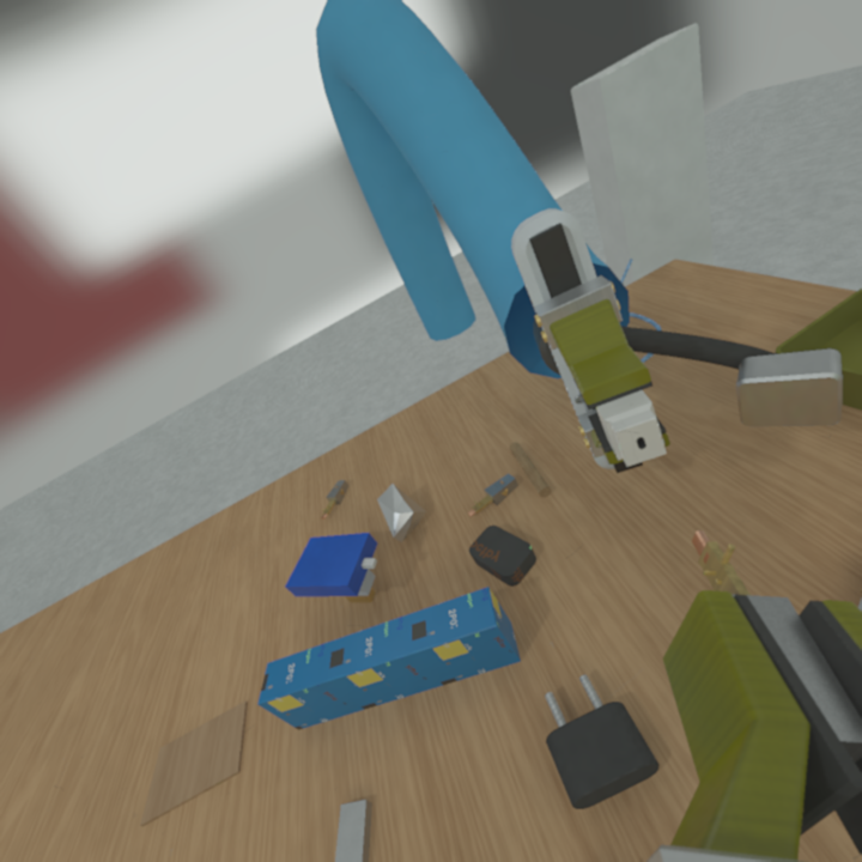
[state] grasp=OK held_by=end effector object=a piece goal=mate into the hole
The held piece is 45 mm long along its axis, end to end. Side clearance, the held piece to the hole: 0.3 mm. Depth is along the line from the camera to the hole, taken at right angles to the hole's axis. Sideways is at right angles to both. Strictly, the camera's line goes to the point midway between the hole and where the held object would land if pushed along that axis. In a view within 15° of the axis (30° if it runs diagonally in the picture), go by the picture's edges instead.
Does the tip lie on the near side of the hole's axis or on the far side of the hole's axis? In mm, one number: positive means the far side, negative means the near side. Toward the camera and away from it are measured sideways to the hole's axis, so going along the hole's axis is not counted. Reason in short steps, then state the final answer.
Tip at (697, 536), hole at (641, 443)
Gap along the axis ≈ 47.5 mm
Pushed straight in, it lands at (635, 437)
Its miss has a component of 8.2 px to the near side
Scale that way ≈ 2.46 px/mm
Offset = 8.2 / 2.46 = 3.3 mm
Final answer: -3.3
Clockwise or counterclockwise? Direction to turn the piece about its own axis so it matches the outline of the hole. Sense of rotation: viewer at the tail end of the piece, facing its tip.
Counterclockwise
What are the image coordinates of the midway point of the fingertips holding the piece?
(750, 634)
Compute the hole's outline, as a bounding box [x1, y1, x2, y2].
[636, 436, 646, 449]
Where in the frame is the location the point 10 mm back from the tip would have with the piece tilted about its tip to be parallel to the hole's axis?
(717, 569)
